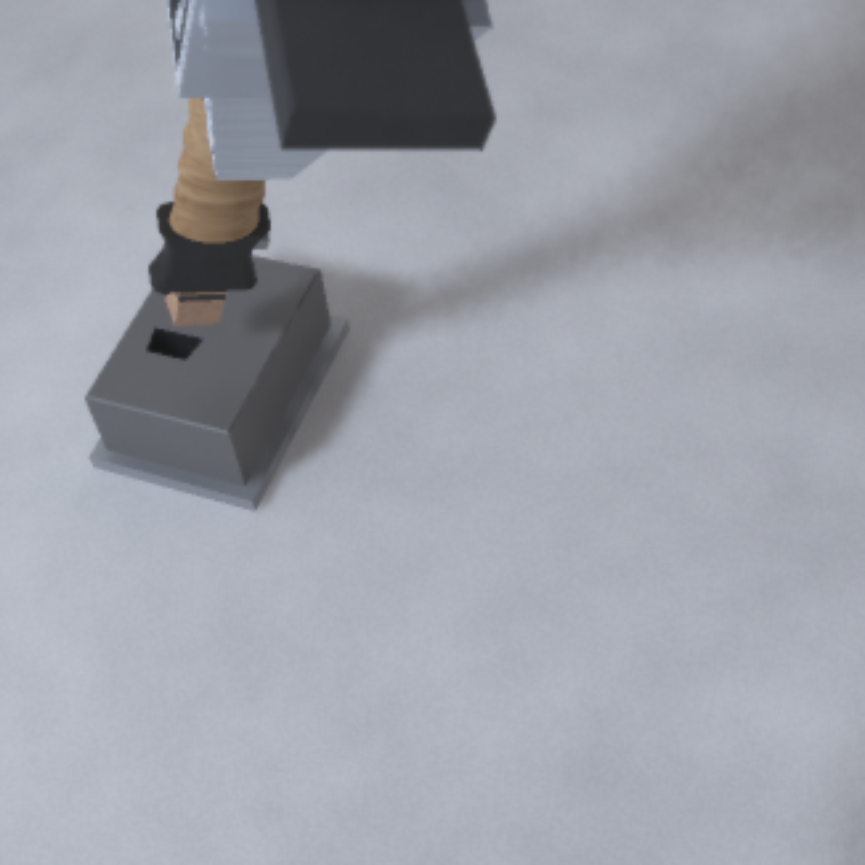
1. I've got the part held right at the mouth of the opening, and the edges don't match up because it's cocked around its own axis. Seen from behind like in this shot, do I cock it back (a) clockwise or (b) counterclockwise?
a
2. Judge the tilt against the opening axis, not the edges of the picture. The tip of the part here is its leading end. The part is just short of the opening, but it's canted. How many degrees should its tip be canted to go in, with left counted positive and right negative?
-15°
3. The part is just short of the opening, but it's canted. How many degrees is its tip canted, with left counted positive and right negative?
+15°
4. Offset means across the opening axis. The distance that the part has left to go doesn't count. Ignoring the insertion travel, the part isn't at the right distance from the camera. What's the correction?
Move it farther from the camera.
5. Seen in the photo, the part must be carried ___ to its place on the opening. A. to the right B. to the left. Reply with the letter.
B
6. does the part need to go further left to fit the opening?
yes
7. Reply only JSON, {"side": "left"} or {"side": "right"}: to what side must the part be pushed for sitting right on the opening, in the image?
{"side": "left"}
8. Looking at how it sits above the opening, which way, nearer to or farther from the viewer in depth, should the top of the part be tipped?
Away from the viewer
